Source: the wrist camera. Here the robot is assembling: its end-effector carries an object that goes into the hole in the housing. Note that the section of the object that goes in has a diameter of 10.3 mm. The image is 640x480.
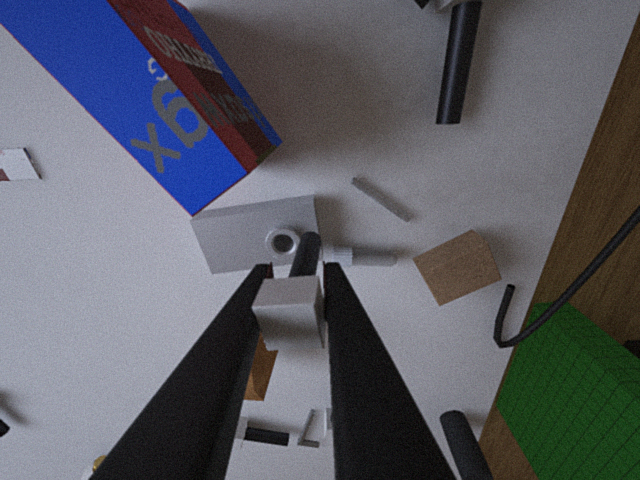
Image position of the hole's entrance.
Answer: [283, 244]

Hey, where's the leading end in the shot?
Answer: [310, 240]

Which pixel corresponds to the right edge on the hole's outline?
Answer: [293, 246]

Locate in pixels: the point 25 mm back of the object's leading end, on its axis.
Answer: [303, 270]

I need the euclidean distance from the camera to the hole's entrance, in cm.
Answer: 13.7 cm

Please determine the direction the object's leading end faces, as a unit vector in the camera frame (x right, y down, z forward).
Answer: [0.09, -0.47, 0.88]

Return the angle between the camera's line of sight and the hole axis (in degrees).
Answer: 30°

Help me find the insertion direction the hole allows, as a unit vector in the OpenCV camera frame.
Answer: [0.01, -0.46, 0.89]

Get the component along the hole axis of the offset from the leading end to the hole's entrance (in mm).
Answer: 8.7 mm

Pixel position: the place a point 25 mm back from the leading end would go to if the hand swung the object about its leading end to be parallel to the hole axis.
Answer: [308, 270]

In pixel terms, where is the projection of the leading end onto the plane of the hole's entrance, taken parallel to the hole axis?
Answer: [311, 232]

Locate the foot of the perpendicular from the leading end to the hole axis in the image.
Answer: [281, 253]

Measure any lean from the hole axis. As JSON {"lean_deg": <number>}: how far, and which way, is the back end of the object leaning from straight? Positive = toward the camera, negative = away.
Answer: {"lean_deg": -2}

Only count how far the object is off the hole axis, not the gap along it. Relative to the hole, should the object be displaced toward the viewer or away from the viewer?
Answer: Away from the viewer

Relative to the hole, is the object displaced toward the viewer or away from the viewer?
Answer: Toward the viewer

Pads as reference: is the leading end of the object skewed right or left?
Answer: Right

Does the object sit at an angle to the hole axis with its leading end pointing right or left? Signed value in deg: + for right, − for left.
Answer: 4

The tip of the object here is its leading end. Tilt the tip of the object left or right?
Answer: Left
